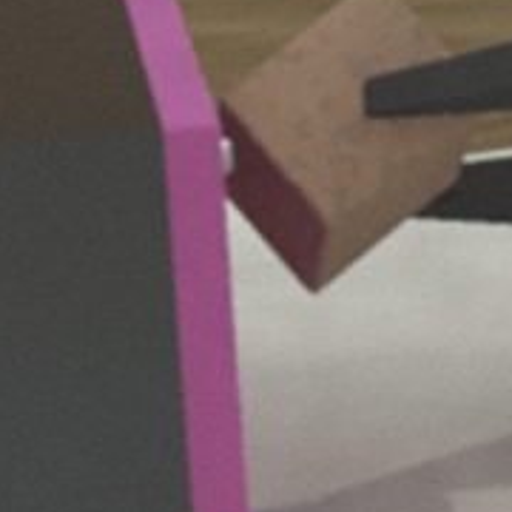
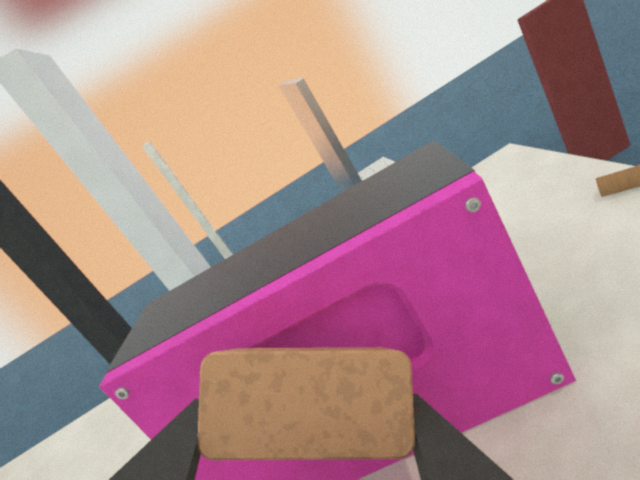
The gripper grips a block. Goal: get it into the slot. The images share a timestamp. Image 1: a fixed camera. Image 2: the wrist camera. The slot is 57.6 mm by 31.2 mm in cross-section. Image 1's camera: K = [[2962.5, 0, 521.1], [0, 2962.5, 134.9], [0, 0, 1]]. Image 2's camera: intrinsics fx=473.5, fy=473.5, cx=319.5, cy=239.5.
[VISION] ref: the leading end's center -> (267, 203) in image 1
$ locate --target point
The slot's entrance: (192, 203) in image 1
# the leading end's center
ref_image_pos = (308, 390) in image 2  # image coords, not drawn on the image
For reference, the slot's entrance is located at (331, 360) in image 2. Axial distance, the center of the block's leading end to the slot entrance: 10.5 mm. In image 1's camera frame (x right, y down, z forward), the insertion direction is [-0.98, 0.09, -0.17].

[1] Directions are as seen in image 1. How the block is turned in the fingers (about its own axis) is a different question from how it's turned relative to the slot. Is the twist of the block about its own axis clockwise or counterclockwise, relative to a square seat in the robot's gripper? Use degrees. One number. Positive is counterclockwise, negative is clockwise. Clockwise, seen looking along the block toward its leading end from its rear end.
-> -1

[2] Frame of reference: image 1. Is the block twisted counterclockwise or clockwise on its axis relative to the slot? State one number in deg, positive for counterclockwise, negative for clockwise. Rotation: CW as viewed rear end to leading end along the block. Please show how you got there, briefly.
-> Across its leading end, its midline runs from (216, 144) to (319, 263)
Matched to the slot, that would run from (224, 142) to (310, 263)
So it's rolled about 31° clockwise
Final answer: -31

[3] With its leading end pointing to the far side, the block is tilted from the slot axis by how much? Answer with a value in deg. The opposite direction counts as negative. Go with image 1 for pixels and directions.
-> -7

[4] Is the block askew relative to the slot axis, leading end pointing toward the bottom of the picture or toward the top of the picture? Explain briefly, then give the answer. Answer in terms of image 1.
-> Leading end at (267, 203)
10 mm back along its center line: (319, 161)
If it were straight, that would be at (334, 197)
The difference has a component of 36.8 px toward the top of the picture
At about 6.73 px/mm, that's 36.8 / 6.73 = 5.5 mm
Its rear end leans asin(5.5 / 10) = 33° that way, so its leading end points toward the bottom of the picture
Final answer: Down

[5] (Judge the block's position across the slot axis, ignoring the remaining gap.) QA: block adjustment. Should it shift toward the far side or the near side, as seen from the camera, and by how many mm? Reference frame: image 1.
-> Far side, 7.8 mm

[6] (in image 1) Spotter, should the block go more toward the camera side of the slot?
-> No

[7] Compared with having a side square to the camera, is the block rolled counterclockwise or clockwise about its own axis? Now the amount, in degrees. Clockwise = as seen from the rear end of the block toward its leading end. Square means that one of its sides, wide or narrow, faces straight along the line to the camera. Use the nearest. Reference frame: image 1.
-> 9° clockwise

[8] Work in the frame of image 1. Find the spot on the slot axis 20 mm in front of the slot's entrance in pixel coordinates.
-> (325, 190)

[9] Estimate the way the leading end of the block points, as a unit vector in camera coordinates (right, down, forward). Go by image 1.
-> [-0.75, 0.62, -0.25]

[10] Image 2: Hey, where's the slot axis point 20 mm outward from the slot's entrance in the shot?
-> (335, 404)

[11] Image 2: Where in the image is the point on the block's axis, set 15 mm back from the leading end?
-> (307, 396)

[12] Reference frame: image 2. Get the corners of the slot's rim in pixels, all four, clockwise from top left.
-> (227, 365), (389, 280), (434, 355), (280, 429)

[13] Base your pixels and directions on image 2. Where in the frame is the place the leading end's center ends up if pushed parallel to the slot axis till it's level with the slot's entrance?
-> (308, 368)

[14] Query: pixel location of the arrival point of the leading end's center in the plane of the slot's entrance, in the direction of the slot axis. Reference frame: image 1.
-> (196, 210)

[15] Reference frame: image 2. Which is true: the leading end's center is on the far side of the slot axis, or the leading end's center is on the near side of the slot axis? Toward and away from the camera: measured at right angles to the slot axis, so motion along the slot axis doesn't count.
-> Far side

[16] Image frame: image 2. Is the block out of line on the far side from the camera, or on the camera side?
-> On the far side from the camera, 2.6 mm.
